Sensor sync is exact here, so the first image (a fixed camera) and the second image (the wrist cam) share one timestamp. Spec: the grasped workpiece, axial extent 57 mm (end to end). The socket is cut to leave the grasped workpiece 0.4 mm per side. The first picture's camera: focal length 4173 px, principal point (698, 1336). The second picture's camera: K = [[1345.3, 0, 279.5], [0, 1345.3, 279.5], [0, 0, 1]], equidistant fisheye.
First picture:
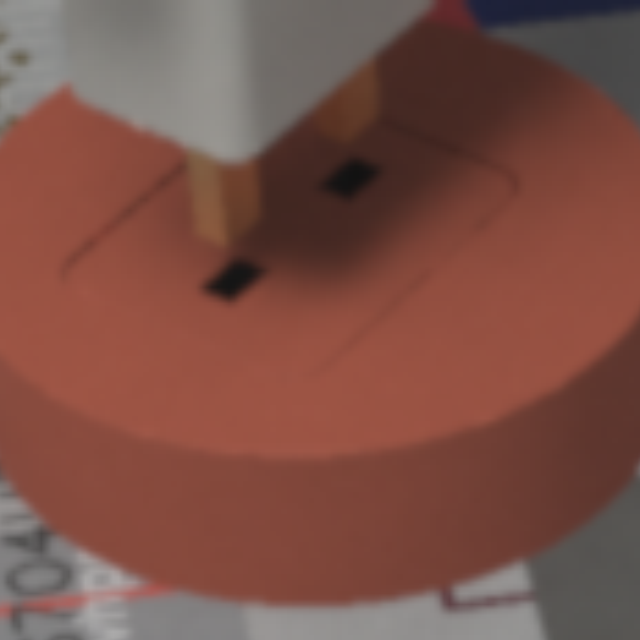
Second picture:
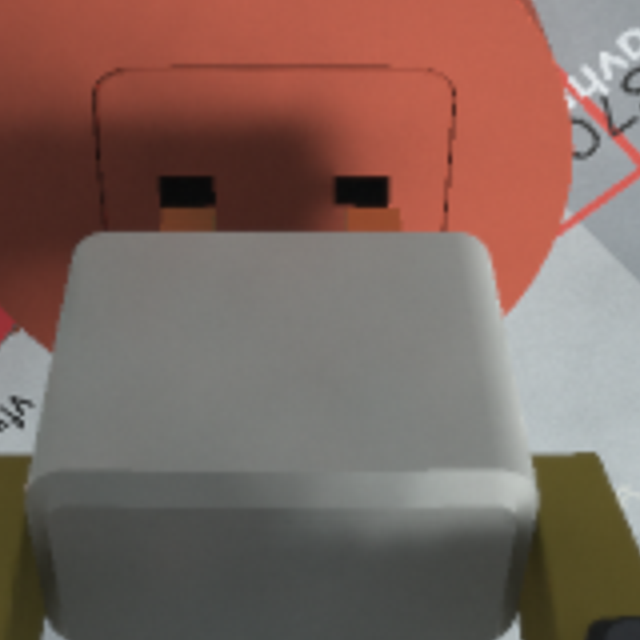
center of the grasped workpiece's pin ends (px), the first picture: (289, 177)
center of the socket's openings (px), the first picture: (293, 228)
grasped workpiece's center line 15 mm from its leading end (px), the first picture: (278, 61)
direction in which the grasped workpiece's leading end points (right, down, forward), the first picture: [0.00, 0.62, 0.79]
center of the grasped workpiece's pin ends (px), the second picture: (281, 219)
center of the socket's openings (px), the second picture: (274, 191)
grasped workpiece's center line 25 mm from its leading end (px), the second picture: (281, 353)
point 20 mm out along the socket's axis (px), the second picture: (273, 287)
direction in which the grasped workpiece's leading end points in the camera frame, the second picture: [0.00, -0.60, 0.80]
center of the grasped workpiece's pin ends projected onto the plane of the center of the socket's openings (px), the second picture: (281, 184)
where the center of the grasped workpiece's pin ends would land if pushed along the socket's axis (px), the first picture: (295, 235)
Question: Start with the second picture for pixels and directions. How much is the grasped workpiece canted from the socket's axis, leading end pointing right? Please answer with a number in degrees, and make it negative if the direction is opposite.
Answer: 0
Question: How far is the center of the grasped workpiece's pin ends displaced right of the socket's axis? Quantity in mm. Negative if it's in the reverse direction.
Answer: 0.9
